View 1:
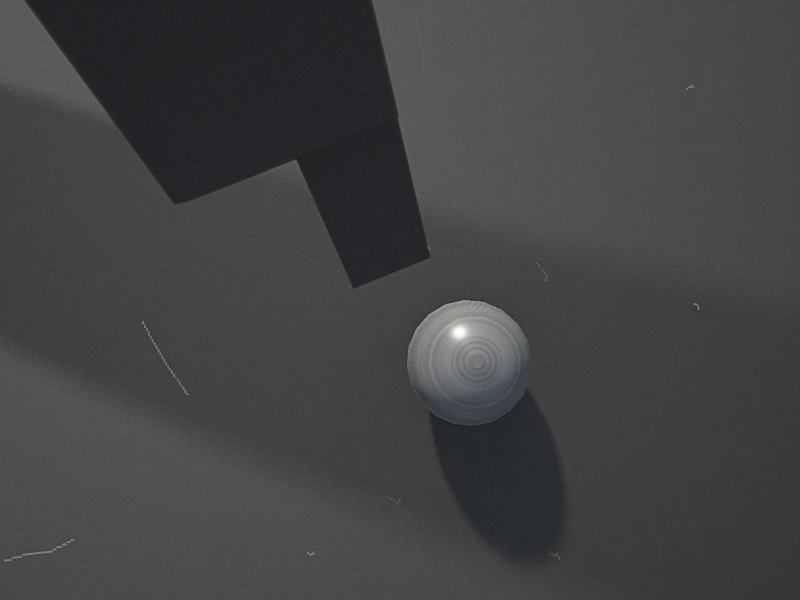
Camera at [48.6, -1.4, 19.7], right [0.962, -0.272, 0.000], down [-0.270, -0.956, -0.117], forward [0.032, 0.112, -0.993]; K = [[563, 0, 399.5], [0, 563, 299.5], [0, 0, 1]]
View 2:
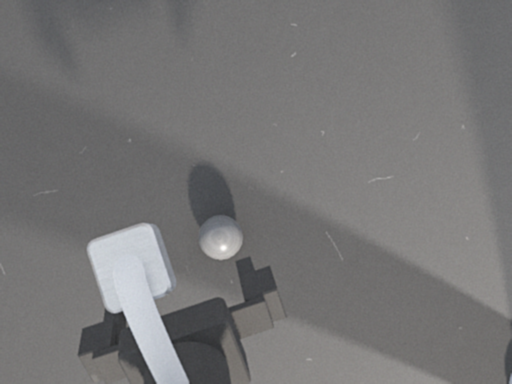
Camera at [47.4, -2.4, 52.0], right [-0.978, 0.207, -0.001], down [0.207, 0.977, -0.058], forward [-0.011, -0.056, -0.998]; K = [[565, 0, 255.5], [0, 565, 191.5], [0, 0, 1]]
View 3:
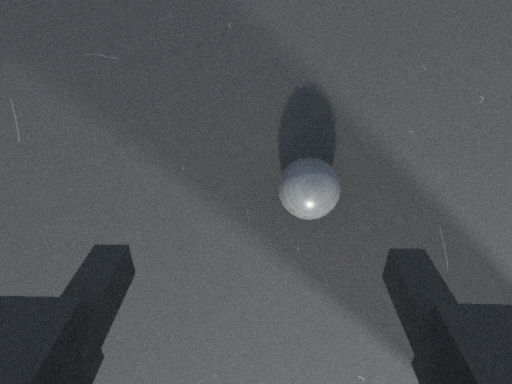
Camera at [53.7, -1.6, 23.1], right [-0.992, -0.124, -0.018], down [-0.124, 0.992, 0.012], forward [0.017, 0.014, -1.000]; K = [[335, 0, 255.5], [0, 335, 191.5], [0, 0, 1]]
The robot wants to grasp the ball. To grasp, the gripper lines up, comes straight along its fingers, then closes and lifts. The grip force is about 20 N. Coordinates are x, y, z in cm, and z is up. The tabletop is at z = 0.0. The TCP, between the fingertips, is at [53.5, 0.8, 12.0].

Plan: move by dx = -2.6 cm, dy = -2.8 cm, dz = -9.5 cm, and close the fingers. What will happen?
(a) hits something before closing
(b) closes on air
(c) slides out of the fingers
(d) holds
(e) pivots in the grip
d
